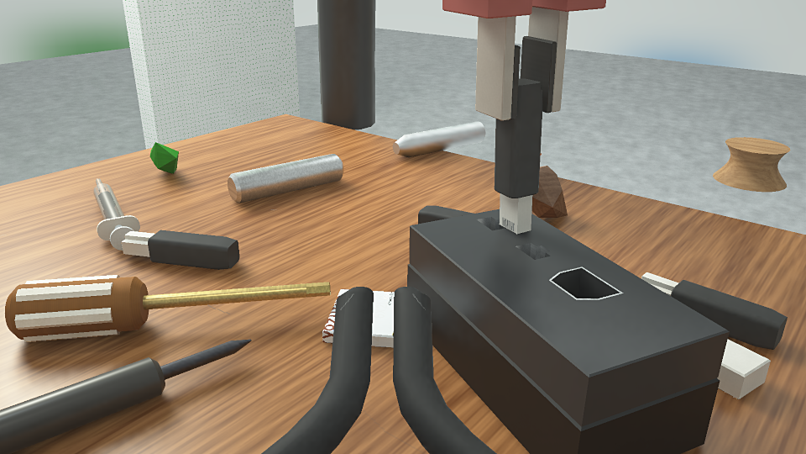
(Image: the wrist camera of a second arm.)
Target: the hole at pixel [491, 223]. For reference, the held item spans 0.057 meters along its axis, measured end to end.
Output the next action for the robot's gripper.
Tilt the held item's rear end 3° to the right, pivoting on its tip. Roll it 2° clockwise, as seen from its rear end. Move the held item 0.0091 m to the left and 0.0038 m further from the camera. Then slide it straight in.
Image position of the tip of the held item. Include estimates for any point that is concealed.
(514, 228)
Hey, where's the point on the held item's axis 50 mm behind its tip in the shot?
(519, 100)
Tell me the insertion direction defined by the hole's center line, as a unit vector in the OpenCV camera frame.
[-0.01, 0.91, 0.40]
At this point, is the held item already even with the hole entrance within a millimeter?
Yes
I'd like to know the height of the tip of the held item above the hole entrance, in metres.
0.0005 m
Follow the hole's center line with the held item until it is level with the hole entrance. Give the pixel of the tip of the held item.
(514, 229)
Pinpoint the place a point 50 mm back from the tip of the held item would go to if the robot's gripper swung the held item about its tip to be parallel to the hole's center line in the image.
(525, 101)
